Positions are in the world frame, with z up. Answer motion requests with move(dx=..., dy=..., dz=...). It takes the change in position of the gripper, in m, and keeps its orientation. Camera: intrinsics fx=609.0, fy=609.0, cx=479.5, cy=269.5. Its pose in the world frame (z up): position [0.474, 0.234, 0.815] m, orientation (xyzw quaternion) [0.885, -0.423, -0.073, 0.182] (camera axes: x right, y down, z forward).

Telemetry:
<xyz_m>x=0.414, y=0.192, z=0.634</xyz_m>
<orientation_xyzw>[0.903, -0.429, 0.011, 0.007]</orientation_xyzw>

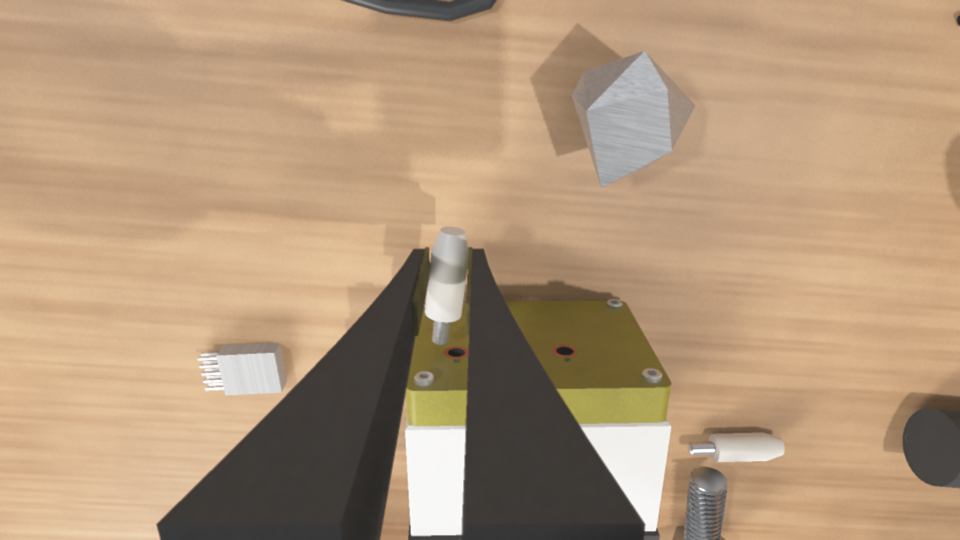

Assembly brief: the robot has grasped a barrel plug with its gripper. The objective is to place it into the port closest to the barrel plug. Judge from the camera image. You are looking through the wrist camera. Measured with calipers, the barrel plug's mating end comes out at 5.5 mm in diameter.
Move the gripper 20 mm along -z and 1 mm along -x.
move(dx=-0.001, dy=0.000, dz=-0.020)

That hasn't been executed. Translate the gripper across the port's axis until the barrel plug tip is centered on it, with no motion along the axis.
move(dx=0.004, dy=-0.004, dz=0.002)
